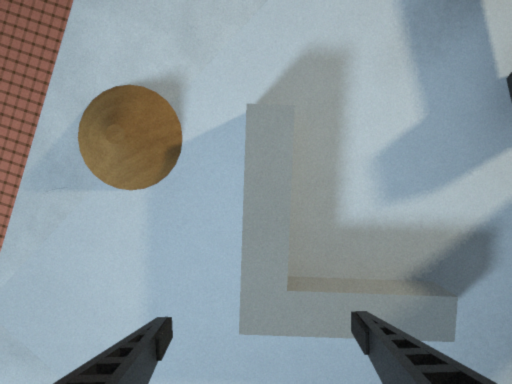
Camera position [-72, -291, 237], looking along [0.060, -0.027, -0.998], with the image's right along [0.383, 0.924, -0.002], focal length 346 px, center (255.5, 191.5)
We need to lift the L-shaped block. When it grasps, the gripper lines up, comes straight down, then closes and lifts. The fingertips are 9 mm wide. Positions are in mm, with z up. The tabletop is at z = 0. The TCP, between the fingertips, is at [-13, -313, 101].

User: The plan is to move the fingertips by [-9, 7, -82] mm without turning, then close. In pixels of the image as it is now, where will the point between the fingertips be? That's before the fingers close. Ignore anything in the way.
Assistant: [264, 250]

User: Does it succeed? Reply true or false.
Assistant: true
